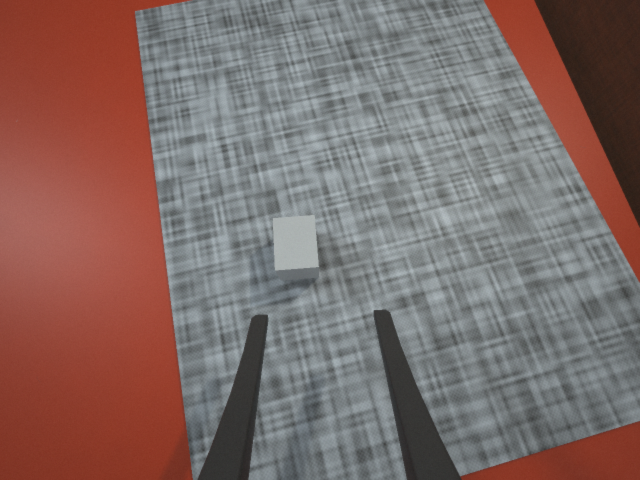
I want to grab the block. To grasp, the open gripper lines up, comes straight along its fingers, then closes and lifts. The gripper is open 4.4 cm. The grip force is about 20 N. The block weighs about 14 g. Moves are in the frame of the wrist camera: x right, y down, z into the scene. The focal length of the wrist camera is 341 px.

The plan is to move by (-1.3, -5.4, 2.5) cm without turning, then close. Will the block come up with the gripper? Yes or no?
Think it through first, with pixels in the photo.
Open fingertips: (248, 195) and (338, 191)
Their height above the table: 3.8 cm
Way in: clear.
Between the pads: nothing. They close 1.4 cm to the side of it.
Answer: No

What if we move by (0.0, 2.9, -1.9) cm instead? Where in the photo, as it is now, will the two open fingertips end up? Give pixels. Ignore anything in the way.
(260, 409) and (381, 404)

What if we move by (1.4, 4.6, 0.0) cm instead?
(302, 428) and (407, 423)

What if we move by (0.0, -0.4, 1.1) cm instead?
(272, 303) and (369, 299)

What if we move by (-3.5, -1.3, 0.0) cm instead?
(184, 285) and (289, 281)
